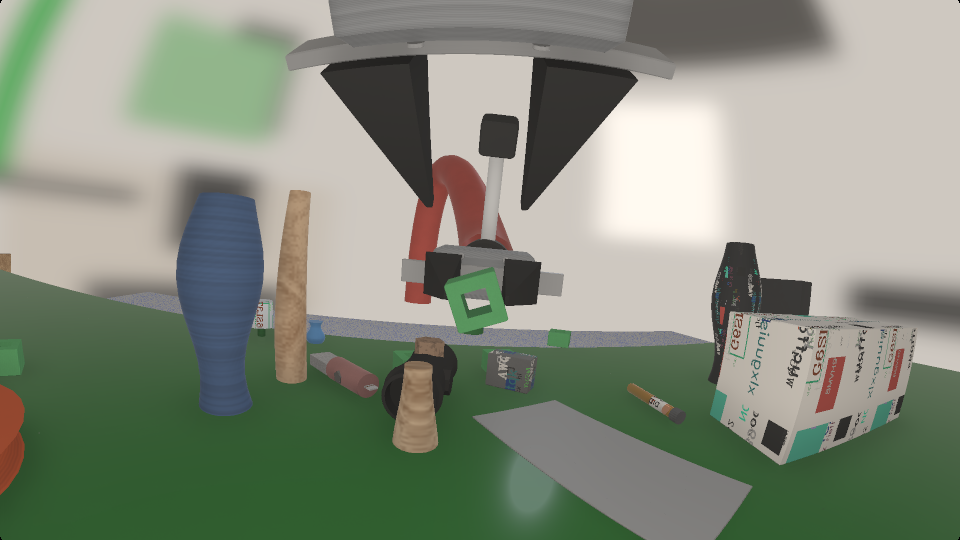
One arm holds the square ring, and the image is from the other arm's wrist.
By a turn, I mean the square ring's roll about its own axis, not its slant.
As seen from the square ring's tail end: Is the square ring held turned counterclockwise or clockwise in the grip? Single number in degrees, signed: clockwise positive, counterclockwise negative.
+21

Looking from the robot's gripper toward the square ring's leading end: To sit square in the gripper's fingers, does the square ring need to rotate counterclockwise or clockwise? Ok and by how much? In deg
counterclockwise, 21°
